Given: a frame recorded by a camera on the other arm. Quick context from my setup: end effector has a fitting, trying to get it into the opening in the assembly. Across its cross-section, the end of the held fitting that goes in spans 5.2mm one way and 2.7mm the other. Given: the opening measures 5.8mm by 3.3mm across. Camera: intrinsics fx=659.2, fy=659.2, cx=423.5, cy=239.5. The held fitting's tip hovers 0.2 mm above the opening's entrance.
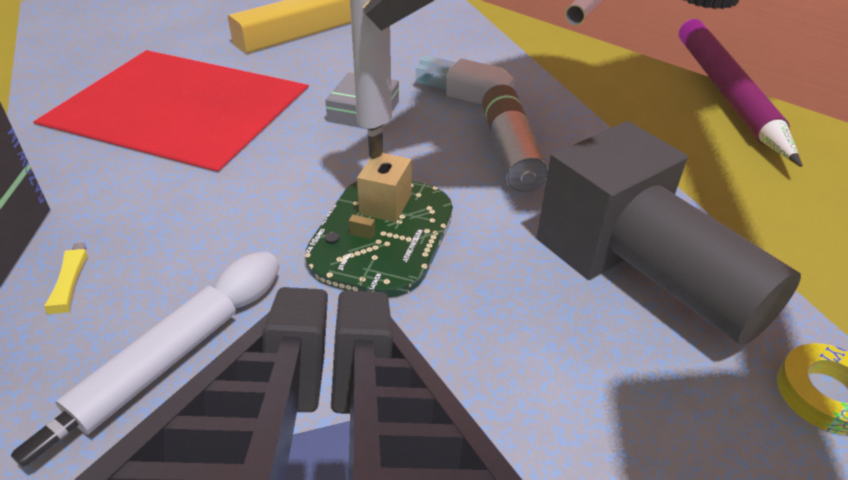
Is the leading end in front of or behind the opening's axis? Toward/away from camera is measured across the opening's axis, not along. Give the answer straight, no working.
Behind
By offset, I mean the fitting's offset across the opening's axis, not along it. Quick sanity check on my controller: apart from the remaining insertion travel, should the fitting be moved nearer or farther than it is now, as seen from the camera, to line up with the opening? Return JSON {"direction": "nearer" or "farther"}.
{"direction": "nearer"}
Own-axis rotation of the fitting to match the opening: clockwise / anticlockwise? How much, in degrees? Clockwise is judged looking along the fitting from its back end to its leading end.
Anticlockwise, 29°
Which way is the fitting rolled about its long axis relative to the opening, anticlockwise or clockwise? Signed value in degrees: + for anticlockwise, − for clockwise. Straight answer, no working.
-29
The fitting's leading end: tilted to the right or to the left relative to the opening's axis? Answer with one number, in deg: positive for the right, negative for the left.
0
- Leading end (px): [376, 155]
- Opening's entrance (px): [384, 168]
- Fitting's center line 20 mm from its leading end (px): [373, 99]
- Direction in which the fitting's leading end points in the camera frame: [-0.02, 0.75, 0.67]
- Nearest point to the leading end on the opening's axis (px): [384, 167]
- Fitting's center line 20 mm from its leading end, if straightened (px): [373, 99]
